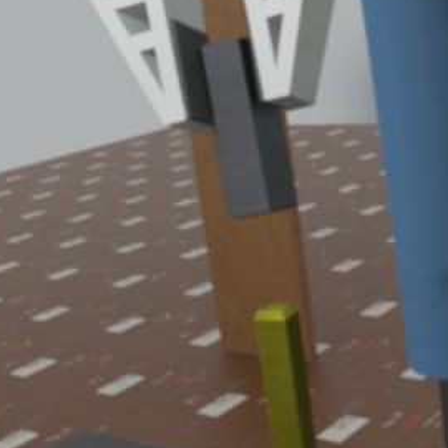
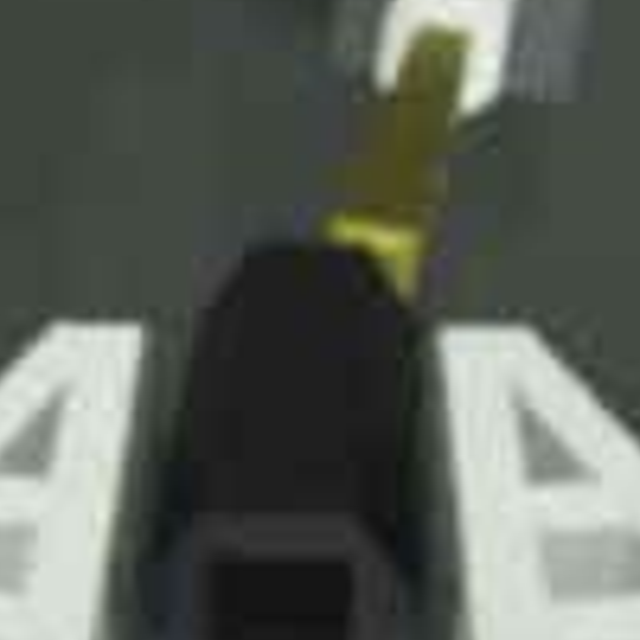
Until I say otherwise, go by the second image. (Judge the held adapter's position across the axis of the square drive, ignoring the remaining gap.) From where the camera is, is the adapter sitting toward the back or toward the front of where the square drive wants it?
front
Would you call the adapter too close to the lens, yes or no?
Yes
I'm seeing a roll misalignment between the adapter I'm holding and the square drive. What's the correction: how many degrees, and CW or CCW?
8.0° CW
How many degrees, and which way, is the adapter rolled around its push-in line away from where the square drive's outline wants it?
8.0° counterclockwise.
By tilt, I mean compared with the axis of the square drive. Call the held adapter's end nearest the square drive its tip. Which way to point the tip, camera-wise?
Away from the camera.
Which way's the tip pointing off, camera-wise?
Toward the camera.
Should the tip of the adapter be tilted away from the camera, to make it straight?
Yes
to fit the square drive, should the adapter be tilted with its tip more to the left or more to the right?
right
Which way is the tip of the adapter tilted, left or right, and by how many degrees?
Left, 7.6 degrees
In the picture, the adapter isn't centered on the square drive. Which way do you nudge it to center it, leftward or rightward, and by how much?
Rightward, 2.2 mm
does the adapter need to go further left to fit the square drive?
no
